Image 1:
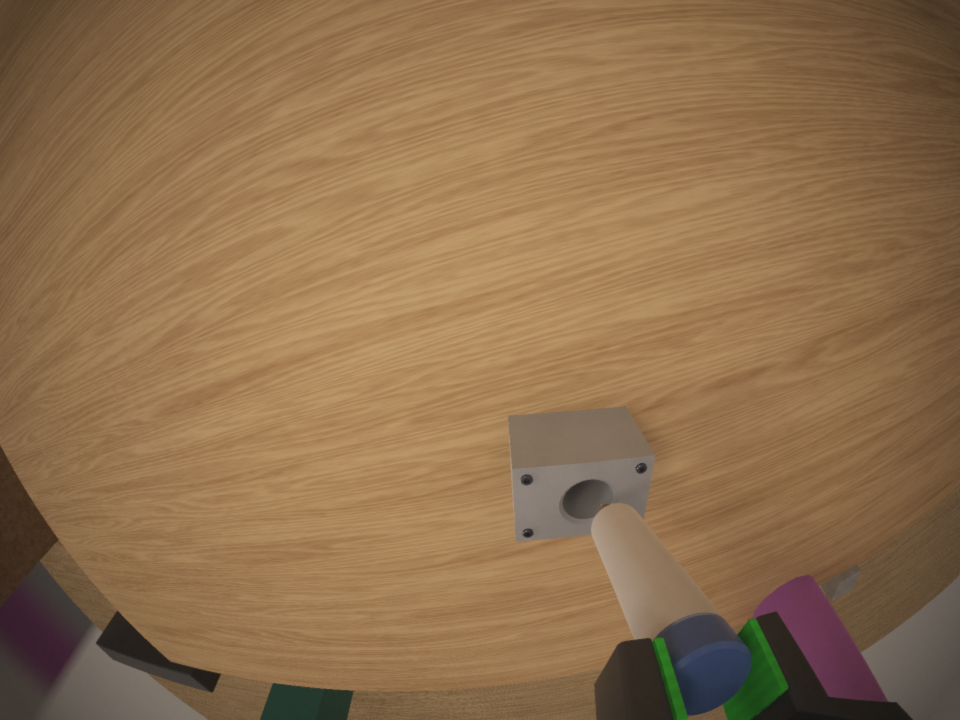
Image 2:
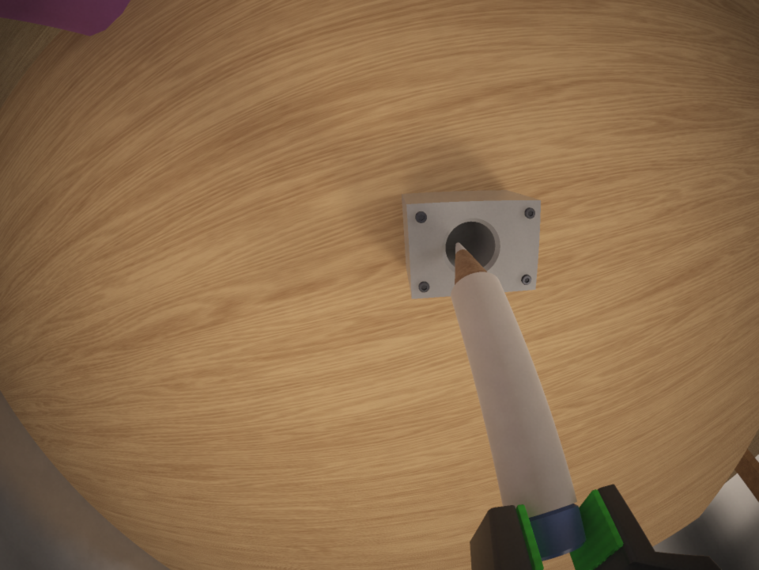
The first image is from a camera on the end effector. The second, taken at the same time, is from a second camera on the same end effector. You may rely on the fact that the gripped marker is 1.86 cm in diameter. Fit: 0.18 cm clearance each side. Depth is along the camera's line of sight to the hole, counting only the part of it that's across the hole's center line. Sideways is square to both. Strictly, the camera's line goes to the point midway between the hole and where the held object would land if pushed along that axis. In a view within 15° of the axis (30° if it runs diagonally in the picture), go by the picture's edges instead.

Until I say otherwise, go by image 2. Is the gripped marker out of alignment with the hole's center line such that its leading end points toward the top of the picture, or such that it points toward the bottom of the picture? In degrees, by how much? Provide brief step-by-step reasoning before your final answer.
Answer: Leading end at (457, 244)
50 mm back along its center line: (494, 344)
If it were straight, that would be at (494, 290)
The difference has a component of 61.7 px toward the bottom of the picture
At about 3.08 px/mm, that's 61.7 / 3.08 = 20.0 mm
Its back end leans asin(20.0 / 50) = 24° that way, so its leading end points toward the top of the picture
Answer: Up, 24°
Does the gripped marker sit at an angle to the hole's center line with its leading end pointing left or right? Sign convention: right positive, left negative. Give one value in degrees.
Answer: -5
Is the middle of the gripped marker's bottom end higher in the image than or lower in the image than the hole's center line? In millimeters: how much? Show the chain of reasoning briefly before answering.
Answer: Leading end at (457, 244), hole at (471, 248)
Gap along the axis ≈ 0.5 mm
Pushed straight in, it lands at (457, 244)
Its miss has a component of 3.6 px toward the top of the picture
Scale that way ≈ 2.32 px/mm
Offset = 3.6 / 2.32 = 1.6 mm
Answer: Higher, 1.6 mm
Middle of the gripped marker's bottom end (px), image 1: (603, 505)
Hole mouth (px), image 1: (589, 502)
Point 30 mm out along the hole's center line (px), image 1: (604, 554)
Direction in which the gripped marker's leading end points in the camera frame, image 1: [0.10, 0.04, 0.99]
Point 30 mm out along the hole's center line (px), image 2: (493, 271)
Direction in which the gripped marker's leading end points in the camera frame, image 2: [-0.07, -0.71, 0.70]
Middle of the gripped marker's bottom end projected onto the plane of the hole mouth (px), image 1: (602, 504)
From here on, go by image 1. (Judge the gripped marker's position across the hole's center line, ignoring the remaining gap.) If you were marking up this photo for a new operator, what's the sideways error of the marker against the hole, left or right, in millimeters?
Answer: Right, 5.3 mm
